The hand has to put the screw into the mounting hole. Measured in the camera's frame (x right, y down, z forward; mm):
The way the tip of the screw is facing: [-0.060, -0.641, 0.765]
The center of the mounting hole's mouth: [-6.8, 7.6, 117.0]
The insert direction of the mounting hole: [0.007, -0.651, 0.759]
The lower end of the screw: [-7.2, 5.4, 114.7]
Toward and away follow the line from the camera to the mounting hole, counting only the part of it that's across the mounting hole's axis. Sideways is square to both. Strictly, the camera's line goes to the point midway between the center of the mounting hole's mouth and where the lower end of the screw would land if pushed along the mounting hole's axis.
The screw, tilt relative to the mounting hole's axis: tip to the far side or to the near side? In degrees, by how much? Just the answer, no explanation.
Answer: Far side, 1 degree
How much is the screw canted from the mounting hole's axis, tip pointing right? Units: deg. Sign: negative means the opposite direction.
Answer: -4
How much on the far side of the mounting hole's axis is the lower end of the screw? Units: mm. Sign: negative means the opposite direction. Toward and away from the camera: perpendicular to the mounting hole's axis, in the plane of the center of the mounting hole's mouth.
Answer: -3.0
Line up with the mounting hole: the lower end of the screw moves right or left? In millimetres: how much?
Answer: Right, 0.8 mm
